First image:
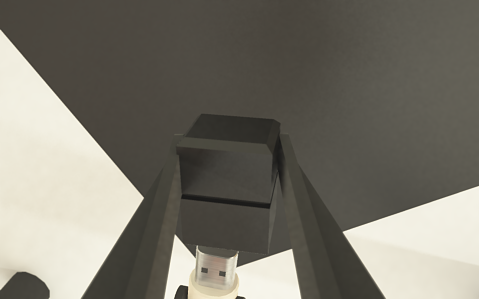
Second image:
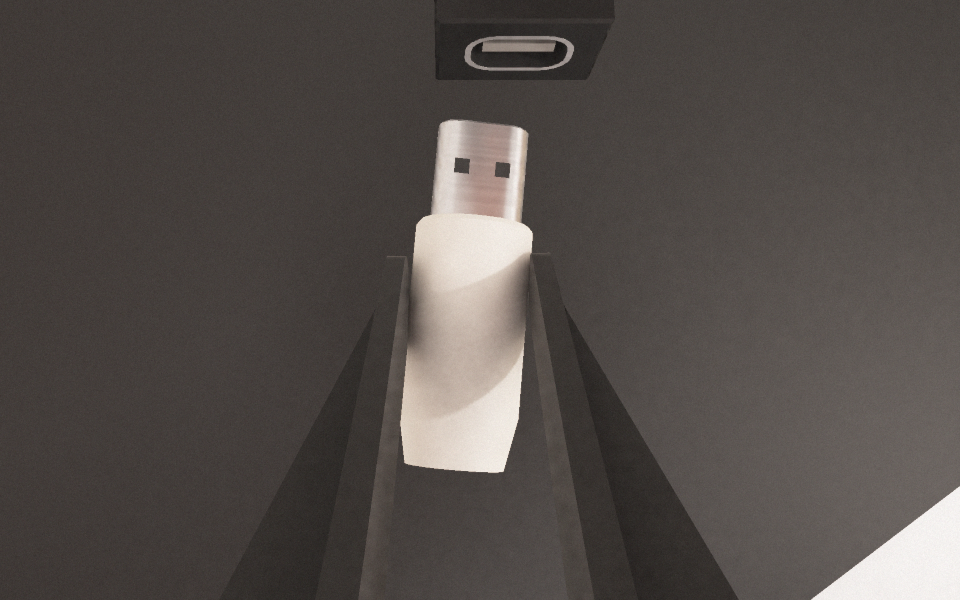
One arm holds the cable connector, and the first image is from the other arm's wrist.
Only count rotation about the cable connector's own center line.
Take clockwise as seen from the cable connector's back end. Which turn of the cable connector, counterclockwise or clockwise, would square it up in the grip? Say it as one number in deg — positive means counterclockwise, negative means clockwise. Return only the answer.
5
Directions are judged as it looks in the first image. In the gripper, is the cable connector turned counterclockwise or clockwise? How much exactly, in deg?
5° counterclockwise
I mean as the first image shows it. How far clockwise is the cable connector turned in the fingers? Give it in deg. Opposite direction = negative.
-5
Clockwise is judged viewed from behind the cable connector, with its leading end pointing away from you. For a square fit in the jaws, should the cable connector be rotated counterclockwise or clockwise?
counterclockwise
